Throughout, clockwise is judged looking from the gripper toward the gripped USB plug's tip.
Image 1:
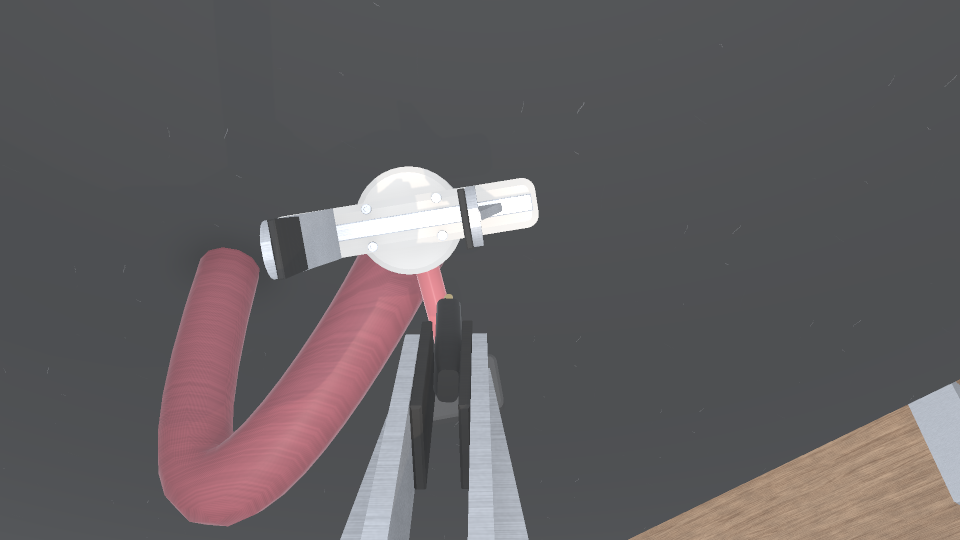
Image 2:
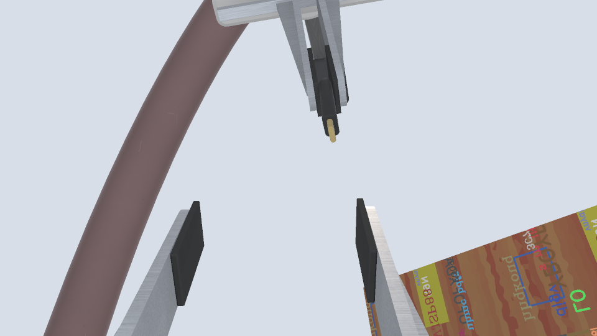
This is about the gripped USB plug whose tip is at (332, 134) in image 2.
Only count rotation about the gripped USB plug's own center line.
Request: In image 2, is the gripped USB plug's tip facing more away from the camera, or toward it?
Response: toward
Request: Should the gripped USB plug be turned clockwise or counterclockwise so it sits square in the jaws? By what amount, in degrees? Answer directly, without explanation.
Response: 4.4 degrees counterclockwise
